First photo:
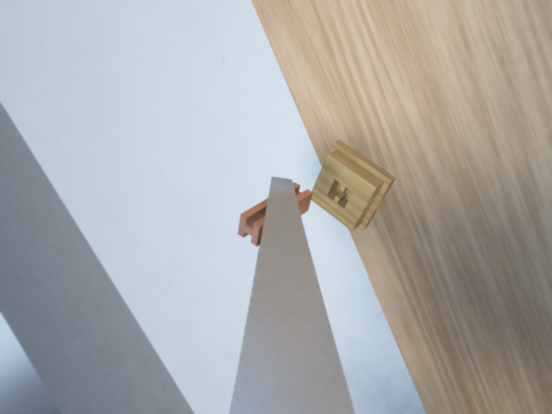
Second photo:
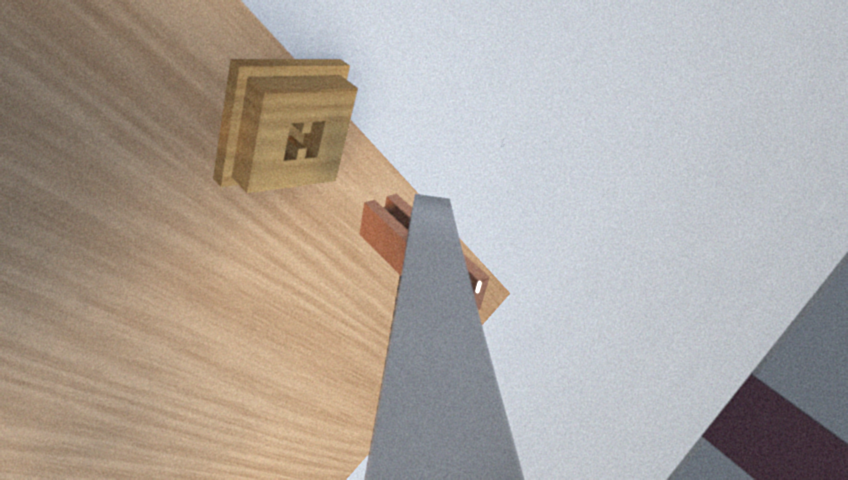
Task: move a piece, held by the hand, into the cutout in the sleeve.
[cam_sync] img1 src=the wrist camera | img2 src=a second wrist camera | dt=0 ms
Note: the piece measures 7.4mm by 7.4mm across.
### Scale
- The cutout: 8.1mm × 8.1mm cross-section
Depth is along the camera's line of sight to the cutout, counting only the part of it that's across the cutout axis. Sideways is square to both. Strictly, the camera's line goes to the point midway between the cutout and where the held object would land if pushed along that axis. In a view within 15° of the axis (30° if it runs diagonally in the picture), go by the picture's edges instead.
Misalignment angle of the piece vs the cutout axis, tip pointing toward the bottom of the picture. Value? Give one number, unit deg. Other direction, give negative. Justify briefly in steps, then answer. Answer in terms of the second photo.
Tip at [377, 213]
10 mm back along its center line: [408, 242]
If it were straight, that would be at [410, 241]
The difference has a component of 1.9 px toward the bottom of the picture
At about 5.53 px/mm, that's 1.9 / 5.53 = 0.3 mm
Its rear end leans asin(0.3 / 10) = 2° that way, so its tip points toward the top of the picture
Answer: -2
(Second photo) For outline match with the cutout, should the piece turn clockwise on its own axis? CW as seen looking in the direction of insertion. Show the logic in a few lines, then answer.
Across its tip, its midline runs from [360, 217] to [392, 208]
Matched to the cutout, that would run from [361, 215] to [392, 211]
So it's rolled about 8° counterclockwise
Answer: yes
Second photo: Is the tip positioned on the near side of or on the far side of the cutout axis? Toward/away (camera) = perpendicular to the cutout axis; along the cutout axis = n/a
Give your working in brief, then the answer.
The second photo: tip at [377, 213], cutout at [304, 140]
The first photo: tip at [301, 196], cutout at [339, 193]
Let g be the gap along the axis, d the offset away from the second photo's camera, and s the offset downward in the second photo
s ≈ 1.4 mm
In the second photo it looks 18.8 mm out along the axis: 0.7 g + 0.71 d = 18.8
In the first photo it looks -6.1 mm across the axis (down is positive): -0.98 d + 0.21 s = -6.1
Solving: g = 20.2 mm, d = 6.5 mm
Answer: far side
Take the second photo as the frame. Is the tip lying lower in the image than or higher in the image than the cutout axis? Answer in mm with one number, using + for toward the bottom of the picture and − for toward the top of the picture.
1.4
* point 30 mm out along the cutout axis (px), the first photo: [289, 226]
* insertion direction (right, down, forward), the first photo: [0.63, -0.37, 0.68]
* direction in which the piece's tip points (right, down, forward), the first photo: [0.60, -0.38, 0.71]
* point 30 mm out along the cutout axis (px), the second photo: [398, 221]
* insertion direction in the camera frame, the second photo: [-0.63, -0.54, 0.55]
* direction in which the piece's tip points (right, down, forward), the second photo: [-0.60, -0.56, 0.57]
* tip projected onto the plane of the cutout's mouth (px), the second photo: [317, 161]
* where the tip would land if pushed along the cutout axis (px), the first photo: [335, 176]
